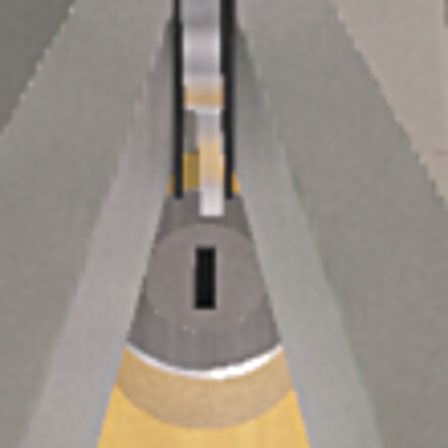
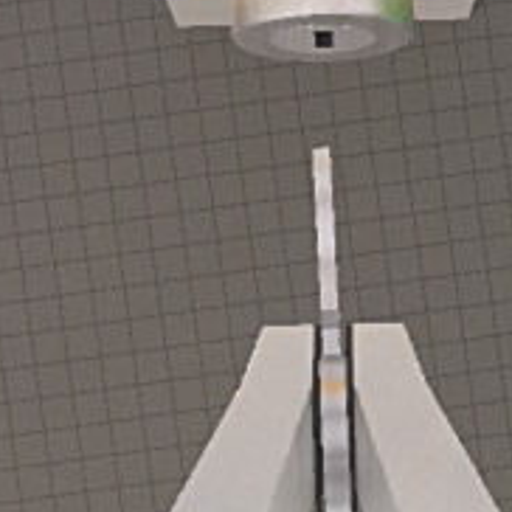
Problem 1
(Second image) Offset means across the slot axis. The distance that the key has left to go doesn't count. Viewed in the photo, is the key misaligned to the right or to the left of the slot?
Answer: Left
